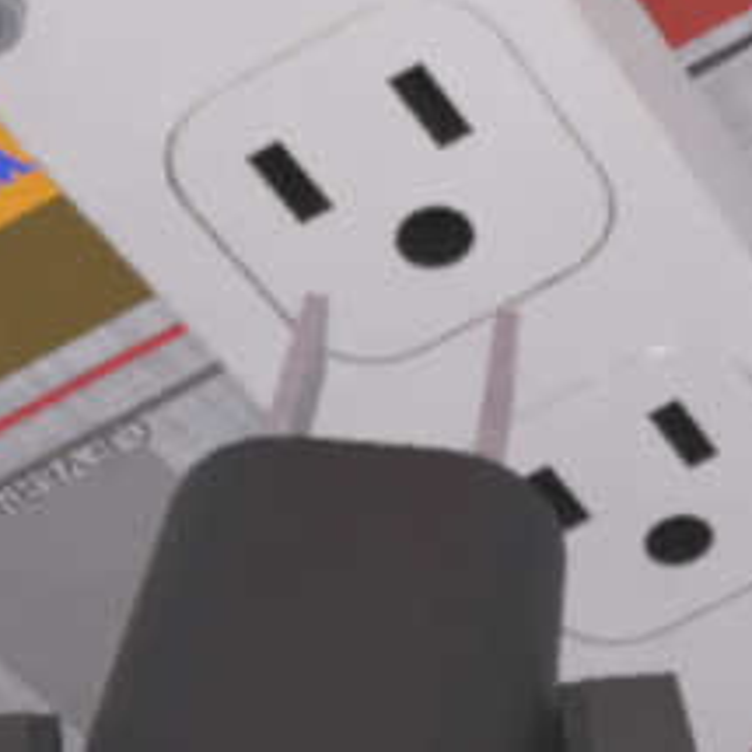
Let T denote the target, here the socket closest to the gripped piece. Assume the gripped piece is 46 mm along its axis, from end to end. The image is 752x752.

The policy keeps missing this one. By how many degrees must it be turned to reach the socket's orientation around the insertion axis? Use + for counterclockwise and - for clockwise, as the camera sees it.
33°

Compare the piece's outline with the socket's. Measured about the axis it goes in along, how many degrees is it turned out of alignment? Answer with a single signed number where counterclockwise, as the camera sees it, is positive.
-33 degrees

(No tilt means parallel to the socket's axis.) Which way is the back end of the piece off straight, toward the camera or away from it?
Toward the camera, by 4°.

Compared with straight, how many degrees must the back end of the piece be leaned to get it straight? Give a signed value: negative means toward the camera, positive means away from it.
+4°

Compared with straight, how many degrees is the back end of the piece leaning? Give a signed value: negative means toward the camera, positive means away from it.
-4°

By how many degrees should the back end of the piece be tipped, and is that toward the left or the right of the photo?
10°, toward the right.
